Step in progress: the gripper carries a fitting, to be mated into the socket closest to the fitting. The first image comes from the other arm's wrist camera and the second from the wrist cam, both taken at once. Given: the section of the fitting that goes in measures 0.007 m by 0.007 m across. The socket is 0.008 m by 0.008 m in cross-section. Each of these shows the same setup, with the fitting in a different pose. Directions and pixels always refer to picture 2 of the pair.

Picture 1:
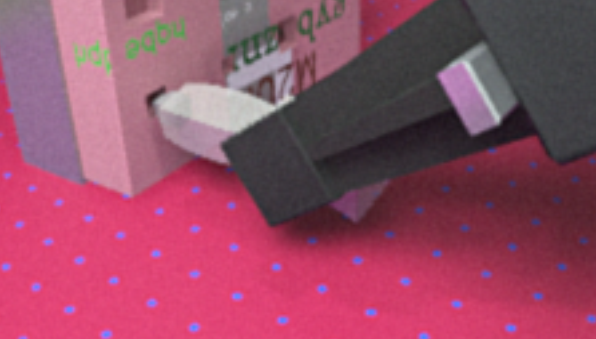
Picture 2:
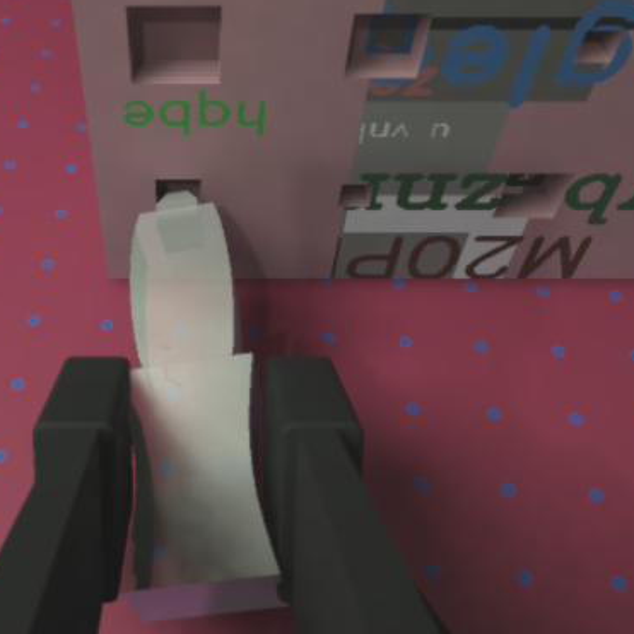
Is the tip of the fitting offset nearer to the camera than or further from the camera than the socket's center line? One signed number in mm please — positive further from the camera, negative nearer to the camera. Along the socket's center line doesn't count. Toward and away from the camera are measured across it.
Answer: 0.2

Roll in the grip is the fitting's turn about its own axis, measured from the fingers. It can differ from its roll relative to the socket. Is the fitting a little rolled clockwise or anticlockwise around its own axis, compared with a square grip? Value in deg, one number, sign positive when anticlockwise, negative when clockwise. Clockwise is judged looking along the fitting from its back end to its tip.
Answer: 9

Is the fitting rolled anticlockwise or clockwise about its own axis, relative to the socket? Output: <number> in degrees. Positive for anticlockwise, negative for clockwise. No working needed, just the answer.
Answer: 9

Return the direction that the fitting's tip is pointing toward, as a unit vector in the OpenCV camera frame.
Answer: [-0.07, -0.80, 0.59]

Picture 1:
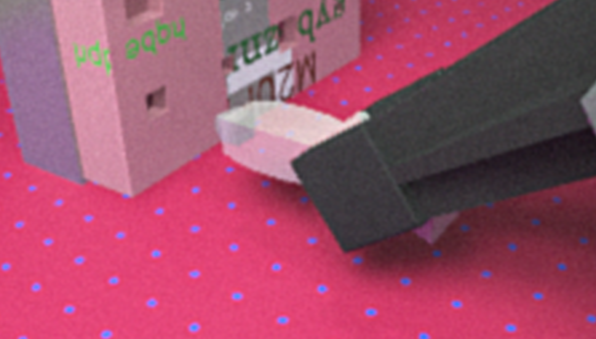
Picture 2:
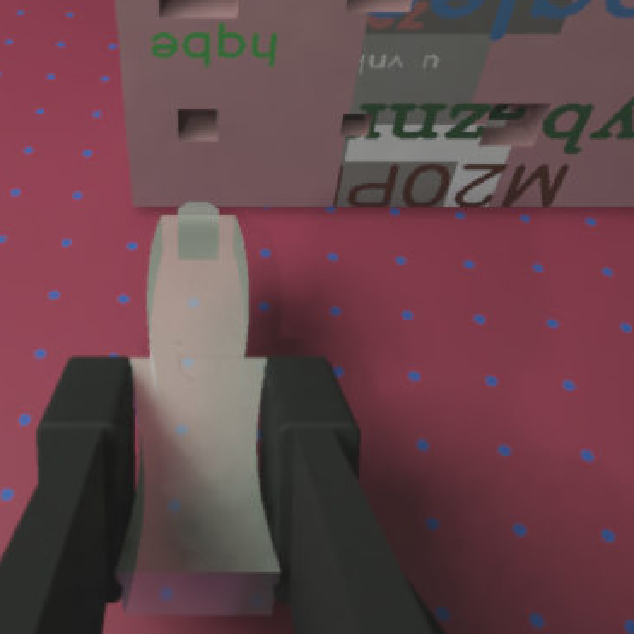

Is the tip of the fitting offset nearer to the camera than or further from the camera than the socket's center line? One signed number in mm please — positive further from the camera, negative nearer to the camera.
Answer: 0.0

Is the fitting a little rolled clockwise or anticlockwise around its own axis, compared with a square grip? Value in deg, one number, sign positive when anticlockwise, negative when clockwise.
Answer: 0

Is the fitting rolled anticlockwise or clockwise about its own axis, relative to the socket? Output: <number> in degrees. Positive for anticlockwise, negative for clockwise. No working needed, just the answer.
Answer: 0

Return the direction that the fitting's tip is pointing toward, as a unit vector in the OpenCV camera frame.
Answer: [0.00, -0.76, 0.65]

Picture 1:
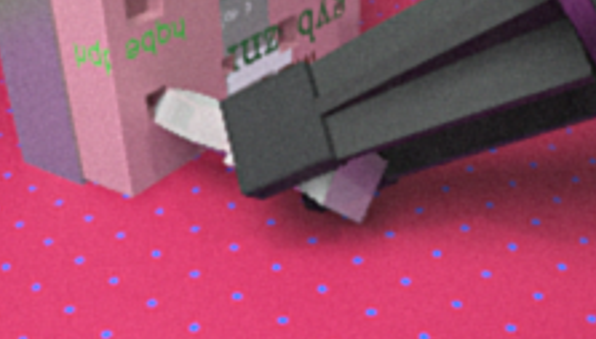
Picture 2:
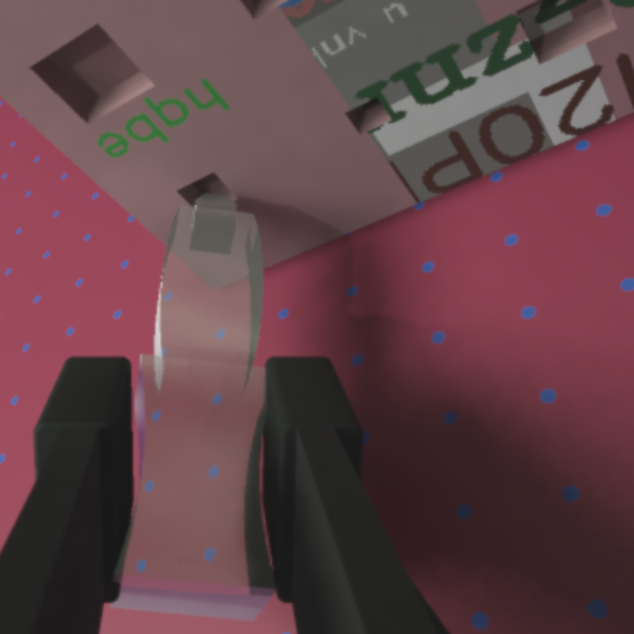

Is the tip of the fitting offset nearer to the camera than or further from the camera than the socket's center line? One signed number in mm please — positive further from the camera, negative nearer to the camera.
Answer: 0.5

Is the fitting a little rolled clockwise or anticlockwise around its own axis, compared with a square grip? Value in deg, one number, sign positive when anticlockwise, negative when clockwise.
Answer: -7

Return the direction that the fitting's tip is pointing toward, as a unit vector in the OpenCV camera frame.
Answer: [0.06, -0.80, 0.60]

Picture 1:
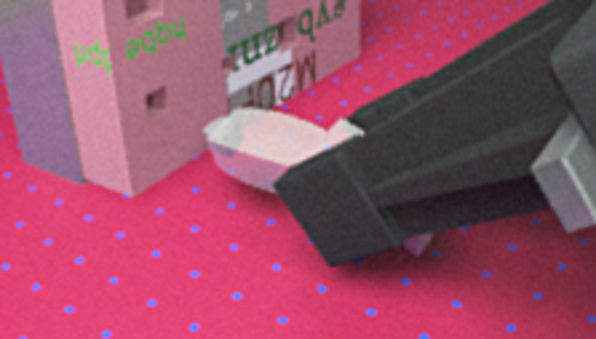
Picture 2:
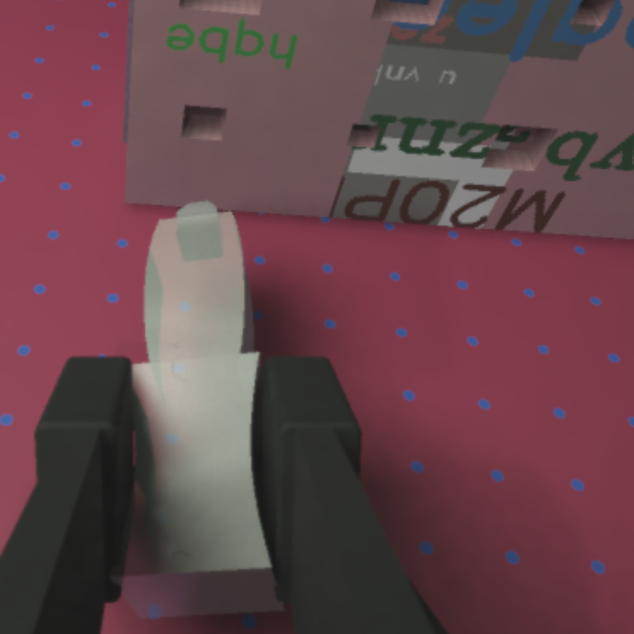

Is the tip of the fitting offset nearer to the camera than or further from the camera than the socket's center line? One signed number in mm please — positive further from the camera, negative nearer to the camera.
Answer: 4.0

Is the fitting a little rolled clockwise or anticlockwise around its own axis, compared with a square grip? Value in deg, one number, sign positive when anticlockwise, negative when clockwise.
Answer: 10

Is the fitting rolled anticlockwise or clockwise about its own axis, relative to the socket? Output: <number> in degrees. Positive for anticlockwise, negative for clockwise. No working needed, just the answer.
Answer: 16

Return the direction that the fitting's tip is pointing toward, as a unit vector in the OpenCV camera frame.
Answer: [0.00, -0.76, 0.65]

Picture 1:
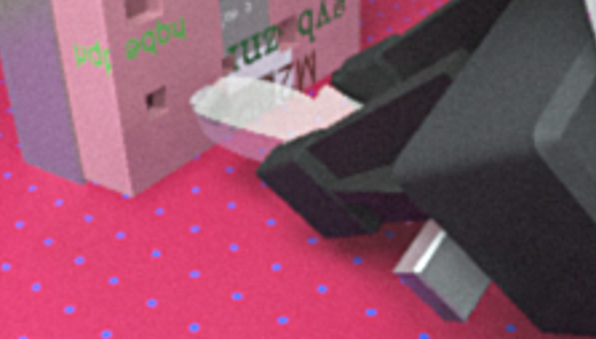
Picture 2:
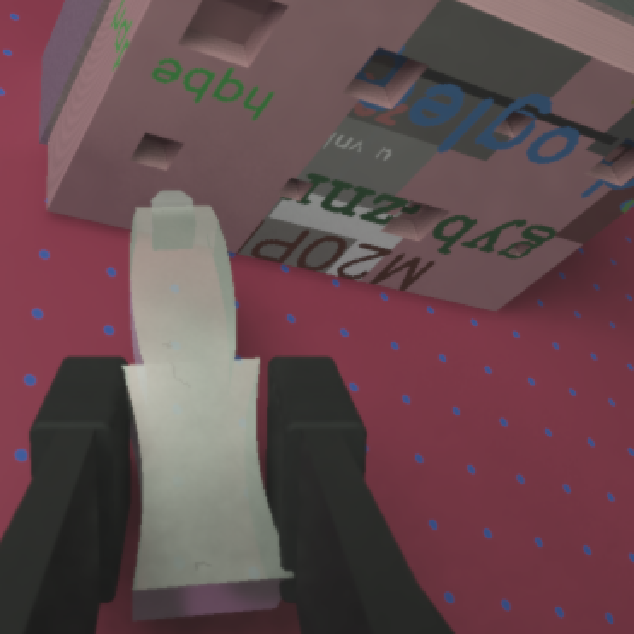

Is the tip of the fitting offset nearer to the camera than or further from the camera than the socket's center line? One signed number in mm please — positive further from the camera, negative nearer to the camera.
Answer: -3.9

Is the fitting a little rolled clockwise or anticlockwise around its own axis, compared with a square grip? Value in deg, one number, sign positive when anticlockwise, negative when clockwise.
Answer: -4

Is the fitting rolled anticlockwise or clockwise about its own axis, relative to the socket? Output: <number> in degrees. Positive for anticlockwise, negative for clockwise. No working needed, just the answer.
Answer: 22

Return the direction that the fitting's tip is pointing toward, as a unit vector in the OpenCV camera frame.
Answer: [-0.10, -0.81, 0.58]

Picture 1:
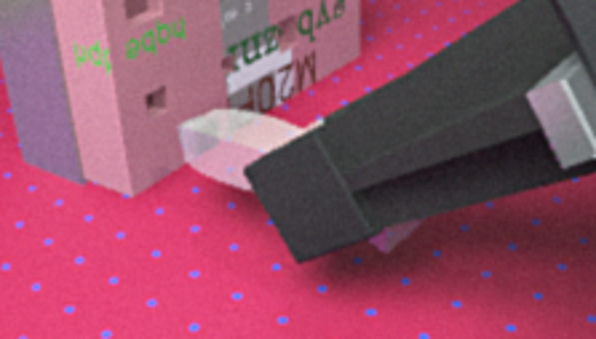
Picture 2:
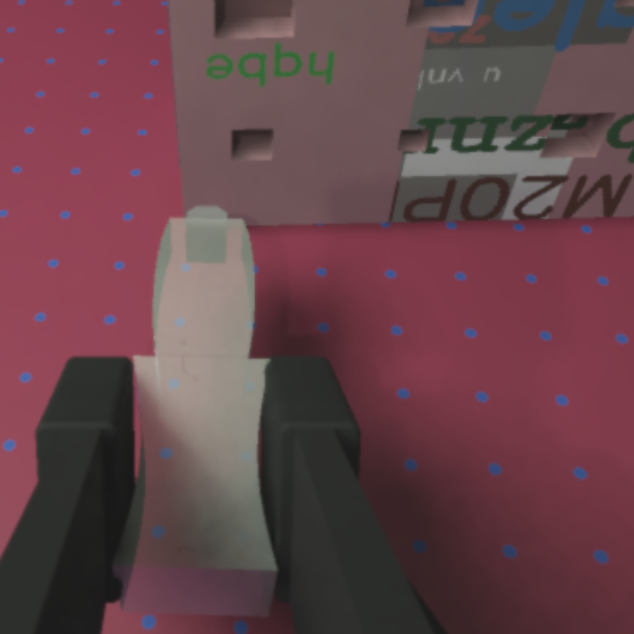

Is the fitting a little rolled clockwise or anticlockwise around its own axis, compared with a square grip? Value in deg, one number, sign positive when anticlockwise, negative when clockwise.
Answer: 0

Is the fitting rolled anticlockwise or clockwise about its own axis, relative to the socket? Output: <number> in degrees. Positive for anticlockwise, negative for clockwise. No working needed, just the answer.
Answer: -2

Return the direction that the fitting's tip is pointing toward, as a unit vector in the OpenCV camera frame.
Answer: [0.03, -0.74, 0.67]
